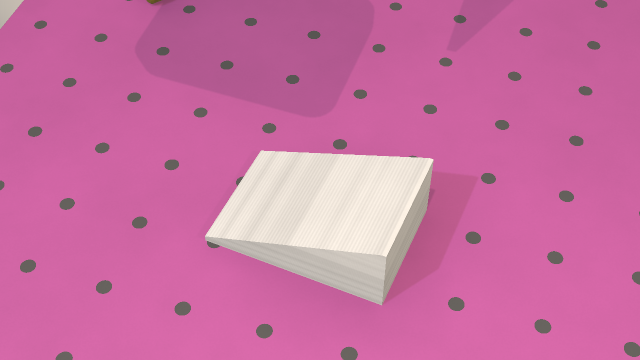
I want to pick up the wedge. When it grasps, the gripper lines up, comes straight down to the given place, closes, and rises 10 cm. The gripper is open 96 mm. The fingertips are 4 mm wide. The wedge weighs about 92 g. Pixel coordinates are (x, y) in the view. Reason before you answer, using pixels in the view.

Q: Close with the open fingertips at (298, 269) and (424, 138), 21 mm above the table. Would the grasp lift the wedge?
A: Way in: clear.
The fingers overlap it by 10 mm from their tips.
Width at the pads: 60 mm
Once gripped, the pads press on it about 15° from head-on.
Weight: about 92 g
Center of mass: (342, 217), 7 mm horizontally from the middle of where it's gripped
The pads can hold that.
Answer: Yes
